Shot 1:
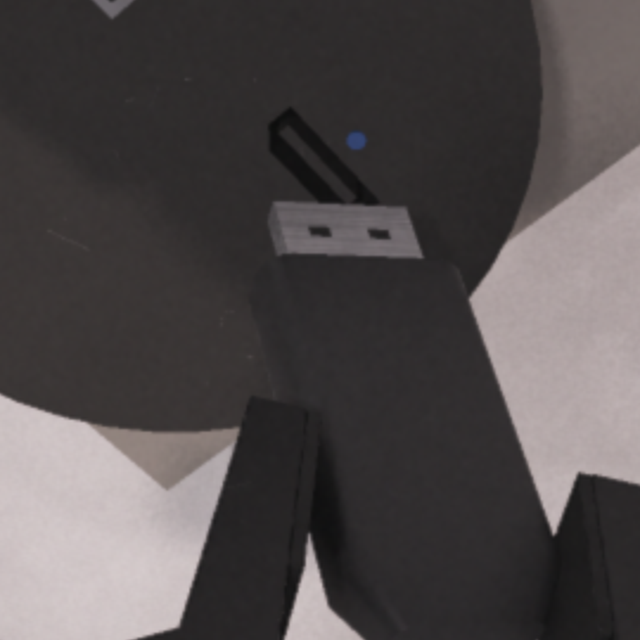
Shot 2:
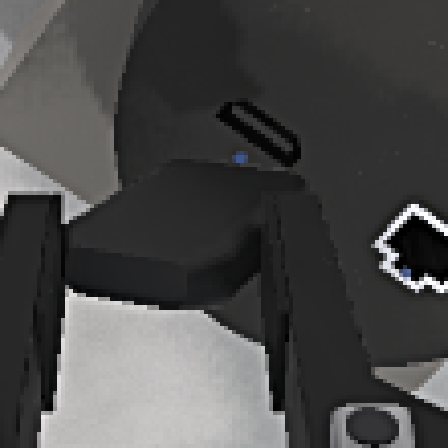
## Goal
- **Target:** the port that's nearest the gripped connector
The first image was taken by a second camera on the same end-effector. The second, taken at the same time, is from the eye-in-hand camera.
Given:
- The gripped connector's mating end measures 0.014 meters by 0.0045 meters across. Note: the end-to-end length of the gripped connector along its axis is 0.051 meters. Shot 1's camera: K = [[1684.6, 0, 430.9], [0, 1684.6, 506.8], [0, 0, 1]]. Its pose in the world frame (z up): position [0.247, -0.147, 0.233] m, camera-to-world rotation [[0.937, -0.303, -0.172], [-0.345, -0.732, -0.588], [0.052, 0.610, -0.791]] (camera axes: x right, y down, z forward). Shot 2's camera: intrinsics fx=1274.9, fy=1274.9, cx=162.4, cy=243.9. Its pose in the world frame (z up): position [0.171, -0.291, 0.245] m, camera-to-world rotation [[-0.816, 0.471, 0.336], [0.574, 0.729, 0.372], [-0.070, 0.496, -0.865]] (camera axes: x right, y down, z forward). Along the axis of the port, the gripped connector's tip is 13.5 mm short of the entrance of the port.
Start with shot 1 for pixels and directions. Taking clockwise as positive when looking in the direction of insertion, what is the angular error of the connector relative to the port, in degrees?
-36°

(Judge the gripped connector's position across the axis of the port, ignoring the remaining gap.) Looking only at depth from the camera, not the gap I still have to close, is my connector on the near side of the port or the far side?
It's on the near side.

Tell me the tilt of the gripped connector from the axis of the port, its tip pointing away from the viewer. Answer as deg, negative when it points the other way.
-17

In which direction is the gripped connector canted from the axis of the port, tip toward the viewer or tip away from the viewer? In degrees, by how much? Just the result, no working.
17° toward

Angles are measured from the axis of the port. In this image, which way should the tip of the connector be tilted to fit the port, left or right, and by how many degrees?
Right, 12 degrees

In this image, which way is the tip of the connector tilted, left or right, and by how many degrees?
Left, 12 degrees

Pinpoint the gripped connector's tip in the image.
(334, 219)

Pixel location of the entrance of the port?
(318, 169)

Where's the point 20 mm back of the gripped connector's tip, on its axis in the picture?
(380, 367)

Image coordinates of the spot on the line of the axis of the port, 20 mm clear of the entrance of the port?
(318, 261)

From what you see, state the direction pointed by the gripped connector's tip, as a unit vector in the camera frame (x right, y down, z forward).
[-0.25, -0.80, 0.55]

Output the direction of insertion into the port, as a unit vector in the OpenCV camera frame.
[-0.05, -0.61, 0.79]

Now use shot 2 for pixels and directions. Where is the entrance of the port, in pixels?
(262, 131)

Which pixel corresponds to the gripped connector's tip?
(252, 179)

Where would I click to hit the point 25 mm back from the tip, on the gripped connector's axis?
(199, 221)

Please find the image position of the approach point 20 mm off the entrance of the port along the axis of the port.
(262, 192)

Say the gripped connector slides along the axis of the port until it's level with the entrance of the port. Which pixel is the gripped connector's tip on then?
(253, 140)

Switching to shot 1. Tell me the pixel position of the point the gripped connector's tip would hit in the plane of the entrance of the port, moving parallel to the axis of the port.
(333, 159)
